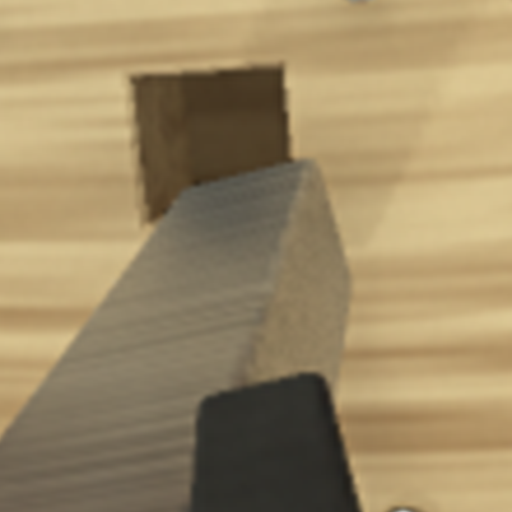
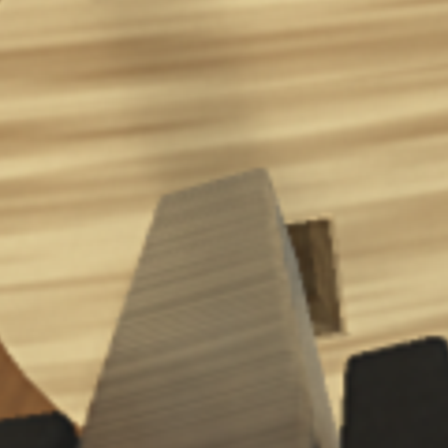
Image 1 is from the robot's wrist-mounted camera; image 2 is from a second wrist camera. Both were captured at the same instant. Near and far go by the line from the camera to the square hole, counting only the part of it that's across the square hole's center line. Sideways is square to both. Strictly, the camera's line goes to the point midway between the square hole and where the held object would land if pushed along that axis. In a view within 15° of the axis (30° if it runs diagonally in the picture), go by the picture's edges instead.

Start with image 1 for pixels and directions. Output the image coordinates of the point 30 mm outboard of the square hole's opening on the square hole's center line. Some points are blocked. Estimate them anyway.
(122, 227)
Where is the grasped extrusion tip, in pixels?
(266, 240)
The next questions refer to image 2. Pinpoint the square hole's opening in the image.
(276, 286)
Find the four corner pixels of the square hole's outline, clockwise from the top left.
(207, 235), (330, 218), (343, 333), (223, 351)
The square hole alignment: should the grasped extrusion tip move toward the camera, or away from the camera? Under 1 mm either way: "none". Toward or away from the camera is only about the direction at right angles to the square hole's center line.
Away
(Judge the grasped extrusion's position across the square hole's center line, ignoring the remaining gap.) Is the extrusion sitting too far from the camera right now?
No
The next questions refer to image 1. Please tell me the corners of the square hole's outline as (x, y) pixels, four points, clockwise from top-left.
(128, 77), (281, 67), (297, 222), (146, 227)
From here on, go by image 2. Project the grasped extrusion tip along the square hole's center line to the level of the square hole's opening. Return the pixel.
(225, 228)
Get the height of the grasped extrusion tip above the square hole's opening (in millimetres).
4 mm
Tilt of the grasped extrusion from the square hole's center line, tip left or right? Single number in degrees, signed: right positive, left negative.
6
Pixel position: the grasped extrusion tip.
(228, 235)
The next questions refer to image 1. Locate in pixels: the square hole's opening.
(212, 150)
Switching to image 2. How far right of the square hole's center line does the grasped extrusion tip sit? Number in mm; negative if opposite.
-3
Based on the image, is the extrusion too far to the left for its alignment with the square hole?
Yes
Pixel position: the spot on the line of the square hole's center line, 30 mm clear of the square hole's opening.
(317, 361)
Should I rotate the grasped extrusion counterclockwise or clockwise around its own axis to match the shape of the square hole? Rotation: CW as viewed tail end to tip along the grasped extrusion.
Clockwise
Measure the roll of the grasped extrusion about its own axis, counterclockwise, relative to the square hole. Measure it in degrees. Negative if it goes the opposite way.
10
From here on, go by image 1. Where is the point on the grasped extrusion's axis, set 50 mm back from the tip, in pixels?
(183, 447)
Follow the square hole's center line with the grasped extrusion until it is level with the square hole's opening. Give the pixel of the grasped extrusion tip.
(274, 230)
